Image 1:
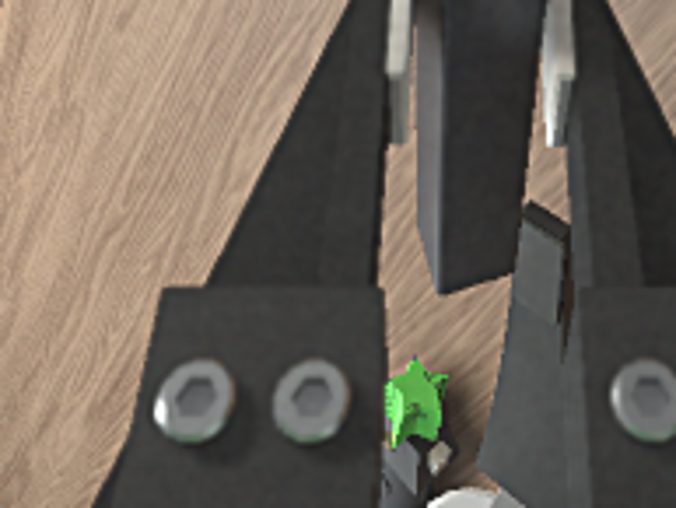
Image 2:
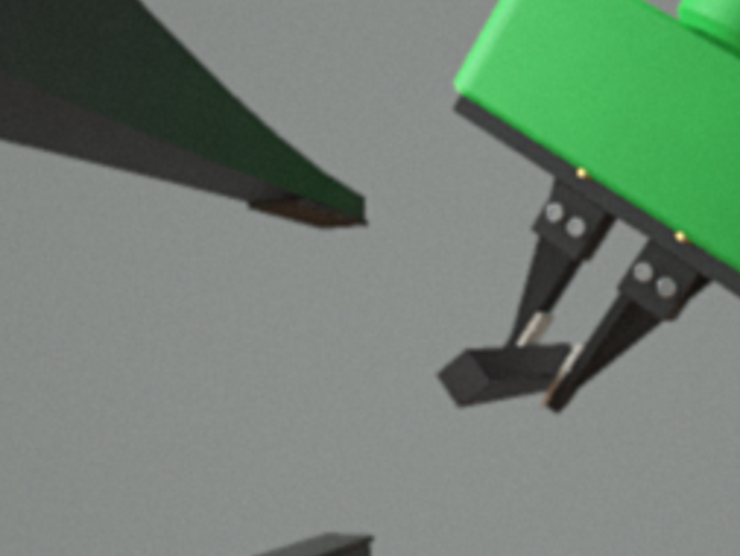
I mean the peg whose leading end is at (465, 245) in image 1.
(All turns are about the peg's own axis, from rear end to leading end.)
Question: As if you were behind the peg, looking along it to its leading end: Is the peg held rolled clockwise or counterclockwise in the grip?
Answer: Counterclockwise

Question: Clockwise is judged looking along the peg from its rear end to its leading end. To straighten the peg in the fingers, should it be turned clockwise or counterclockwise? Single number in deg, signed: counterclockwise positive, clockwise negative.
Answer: -18.0

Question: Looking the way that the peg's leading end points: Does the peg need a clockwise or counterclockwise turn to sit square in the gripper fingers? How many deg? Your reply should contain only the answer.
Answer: Clockwise, 18.0 degrees
